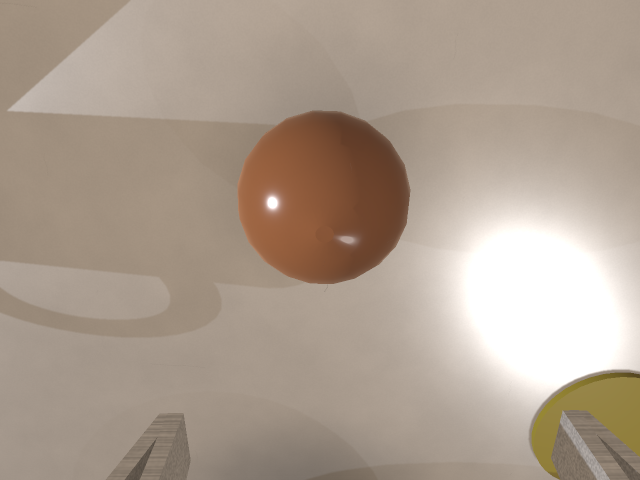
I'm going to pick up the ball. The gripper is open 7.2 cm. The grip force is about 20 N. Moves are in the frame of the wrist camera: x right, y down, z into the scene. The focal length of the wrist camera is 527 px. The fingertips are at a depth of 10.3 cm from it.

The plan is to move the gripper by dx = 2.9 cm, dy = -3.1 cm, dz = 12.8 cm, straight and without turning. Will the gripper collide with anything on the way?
Yes.
